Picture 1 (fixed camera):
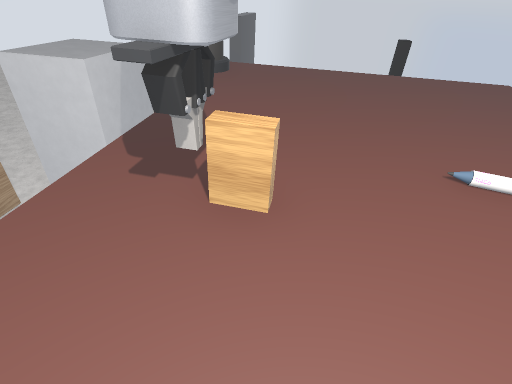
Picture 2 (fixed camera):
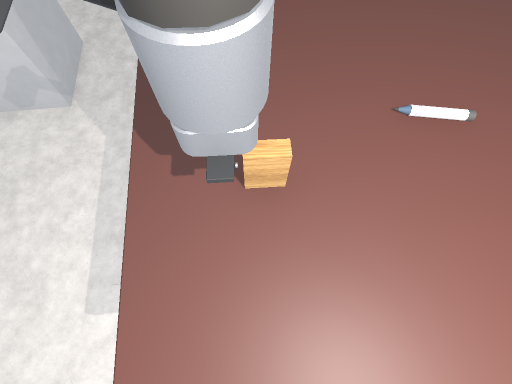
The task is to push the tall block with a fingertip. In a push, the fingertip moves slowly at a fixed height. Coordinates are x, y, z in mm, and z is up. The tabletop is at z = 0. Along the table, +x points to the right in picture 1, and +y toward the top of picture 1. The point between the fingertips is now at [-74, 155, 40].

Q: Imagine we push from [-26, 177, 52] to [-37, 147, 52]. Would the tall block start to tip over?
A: Yes

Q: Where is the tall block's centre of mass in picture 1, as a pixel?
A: [242, 163]
